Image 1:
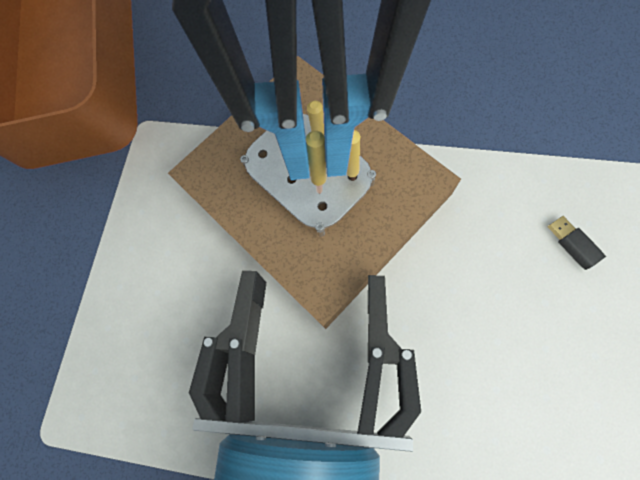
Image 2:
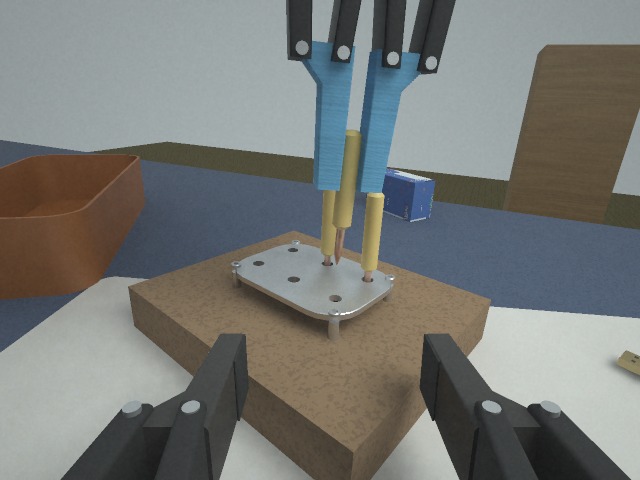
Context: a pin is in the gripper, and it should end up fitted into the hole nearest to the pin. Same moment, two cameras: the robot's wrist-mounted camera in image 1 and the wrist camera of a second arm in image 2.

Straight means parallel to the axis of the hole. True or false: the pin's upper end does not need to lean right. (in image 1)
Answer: true

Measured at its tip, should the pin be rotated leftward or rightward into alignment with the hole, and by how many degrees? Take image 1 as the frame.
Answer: Rightward, 3°
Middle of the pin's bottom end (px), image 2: [336, 264]
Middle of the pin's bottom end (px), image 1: [319, 194]
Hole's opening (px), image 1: [322, 206]
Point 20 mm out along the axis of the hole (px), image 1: [319, 193]
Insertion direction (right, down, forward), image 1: [0.08, 0.28, 0.96]
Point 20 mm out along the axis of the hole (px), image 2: [337, 261]
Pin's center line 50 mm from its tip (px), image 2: [349, 158]
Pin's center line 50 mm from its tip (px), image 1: [316, 150]
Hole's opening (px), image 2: [335, 298]
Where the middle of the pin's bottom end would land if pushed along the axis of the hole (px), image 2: [334, 297]
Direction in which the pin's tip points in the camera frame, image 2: [-0.09, 0.93, 0.35]
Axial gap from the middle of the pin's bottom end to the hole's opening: 17.7 mm

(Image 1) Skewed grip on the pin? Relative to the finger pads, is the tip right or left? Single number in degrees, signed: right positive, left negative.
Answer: 0
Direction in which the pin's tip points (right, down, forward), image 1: [0.03, 0.29, 0.96]
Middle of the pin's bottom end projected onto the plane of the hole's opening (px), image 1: [322, 205]

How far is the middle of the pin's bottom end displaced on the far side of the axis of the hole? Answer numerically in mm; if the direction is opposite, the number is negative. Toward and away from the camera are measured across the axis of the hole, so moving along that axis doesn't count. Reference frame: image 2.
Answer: 0.6
